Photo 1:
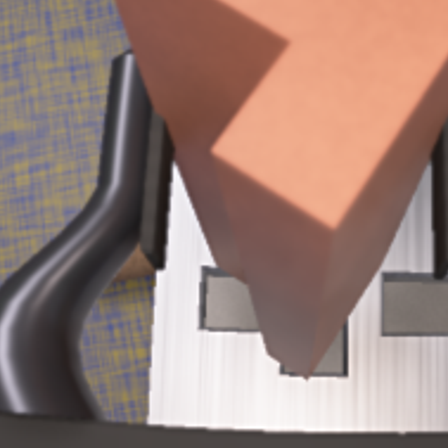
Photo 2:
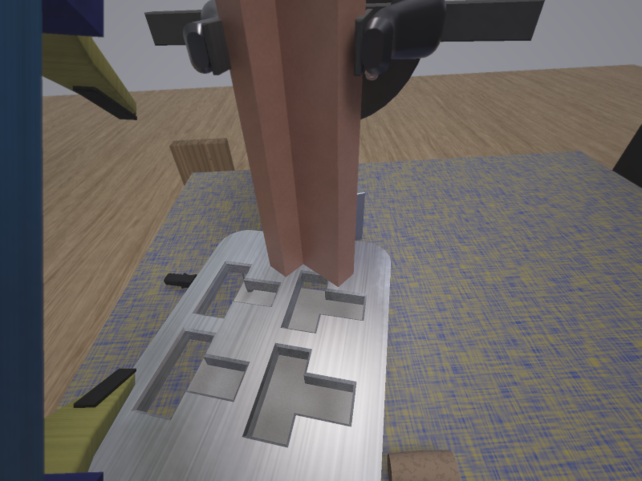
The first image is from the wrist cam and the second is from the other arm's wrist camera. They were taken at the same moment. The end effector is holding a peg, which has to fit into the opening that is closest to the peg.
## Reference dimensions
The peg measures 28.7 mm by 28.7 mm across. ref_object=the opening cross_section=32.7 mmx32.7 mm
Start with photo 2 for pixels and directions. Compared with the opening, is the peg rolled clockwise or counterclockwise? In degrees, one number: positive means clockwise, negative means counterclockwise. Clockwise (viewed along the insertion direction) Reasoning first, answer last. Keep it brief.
Across its leading end, its midline runs from [293, 283] to [341, 245]
Matched to the opening, that would run from [311, 289] to [325, 241]
So it's rolled about 31° clockwise
So: 31

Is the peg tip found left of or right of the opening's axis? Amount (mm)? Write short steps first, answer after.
Leading end at [319, 263], opening at [327, 301]
Gap along the axis ≈ 23.7 mm
Pushed straight in, it lands at [321, 299]
Its miss has a component of 6.2 px left
Scale that way ≈ 2.16 px/mm
Offset = 6.2 / 2.16 = 2.9 mm
So: Left, 2.9 mm

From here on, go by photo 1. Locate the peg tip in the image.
[286, 284]

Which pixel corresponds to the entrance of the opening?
[273, 300]

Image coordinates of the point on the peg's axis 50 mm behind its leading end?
[283, 220]

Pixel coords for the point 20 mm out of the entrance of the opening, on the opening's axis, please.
[271, 284]

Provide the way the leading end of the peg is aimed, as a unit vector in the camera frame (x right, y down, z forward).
[-0.07, 0.35, 0.93]

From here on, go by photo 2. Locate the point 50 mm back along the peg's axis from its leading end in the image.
[312, 147]

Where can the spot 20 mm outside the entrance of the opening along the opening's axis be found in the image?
[326, 271]

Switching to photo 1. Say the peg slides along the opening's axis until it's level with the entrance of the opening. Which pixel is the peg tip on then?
[287, 303]
